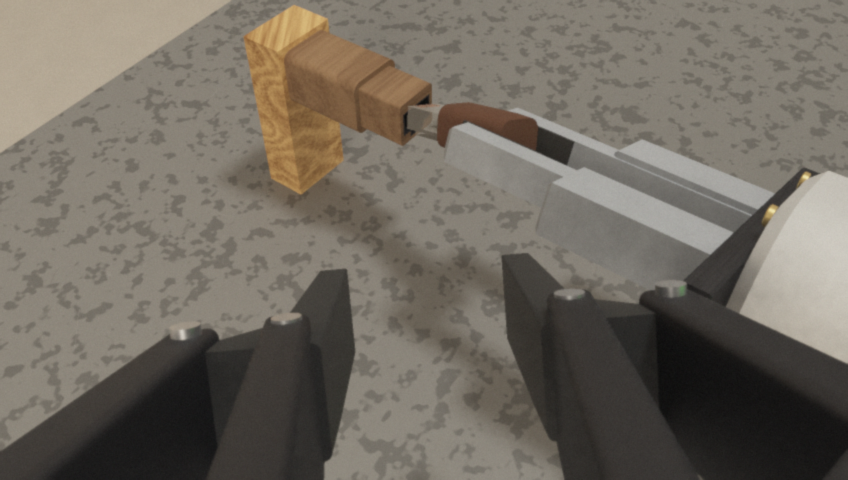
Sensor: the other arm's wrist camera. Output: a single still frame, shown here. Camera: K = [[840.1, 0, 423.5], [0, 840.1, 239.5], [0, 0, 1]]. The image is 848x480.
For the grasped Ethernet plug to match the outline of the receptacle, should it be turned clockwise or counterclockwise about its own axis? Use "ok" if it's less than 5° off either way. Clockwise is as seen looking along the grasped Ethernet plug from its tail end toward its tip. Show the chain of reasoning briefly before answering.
Across its tip, its midline runs from (421,130) to (423,101)
Matched to the receptacle, that would run from (425,128) to (418,102)
So it's rolled about 23° clockwise
Answer: counterclockwise
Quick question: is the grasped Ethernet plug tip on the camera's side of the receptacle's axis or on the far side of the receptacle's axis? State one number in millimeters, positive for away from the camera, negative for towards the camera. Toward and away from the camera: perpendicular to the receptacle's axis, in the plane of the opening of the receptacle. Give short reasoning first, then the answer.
Tip at (422,115), receptacle at (416,114)
Gap along the axis ≈ 3.8 mm
Pushed straight in, it lands at (412,111)
Its miss has a component of 5.7 px towards the camera
Scale that way ≈ 1.64 px/mm
Offset = 5.7 / 1.64 = 3.5 mm
Answer: -3.5
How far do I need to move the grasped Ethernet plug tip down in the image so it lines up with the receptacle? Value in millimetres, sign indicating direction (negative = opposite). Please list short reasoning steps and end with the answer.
Tip at (422,115), receptacle at (416,114)
Gap along the axis ≈ 3.8 mm
Pushed straight in, it lands at (412,111)
Its miss has a component of 1.5 px up in the image
Scale that way ≈ 3.33 px/mm
Offset = 1.5 / 3.33 = 0.5 mm
Answer: 0.5
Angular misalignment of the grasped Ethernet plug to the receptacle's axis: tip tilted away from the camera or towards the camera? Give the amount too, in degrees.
away, 20°
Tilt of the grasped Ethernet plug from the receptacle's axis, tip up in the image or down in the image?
down
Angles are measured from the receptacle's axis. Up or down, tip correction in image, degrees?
Up 6°
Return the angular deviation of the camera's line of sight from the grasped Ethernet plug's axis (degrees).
41°
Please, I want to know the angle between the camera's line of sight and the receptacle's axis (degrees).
60°
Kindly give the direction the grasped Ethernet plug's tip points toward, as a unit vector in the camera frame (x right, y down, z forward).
[-0.64, -0.27, 0.72]
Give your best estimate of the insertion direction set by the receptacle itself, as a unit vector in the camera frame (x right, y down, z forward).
[-0.80, -0.42, 0.43]
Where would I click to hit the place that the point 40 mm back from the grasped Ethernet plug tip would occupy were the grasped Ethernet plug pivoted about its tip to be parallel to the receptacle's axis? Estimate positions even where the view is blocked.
(536,167)
